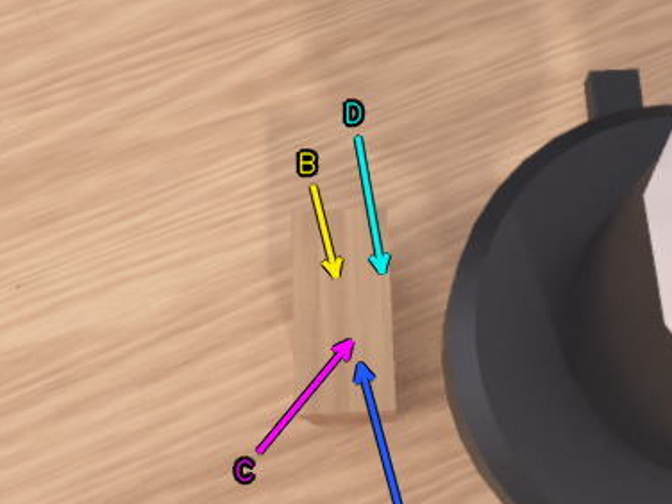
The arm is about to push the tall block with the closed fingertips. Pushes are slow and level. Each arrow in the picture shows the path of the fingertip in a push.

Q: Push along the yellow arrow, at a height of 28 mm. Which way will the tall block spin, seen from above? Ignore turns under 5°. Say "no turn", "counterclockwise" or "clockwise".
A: no turn
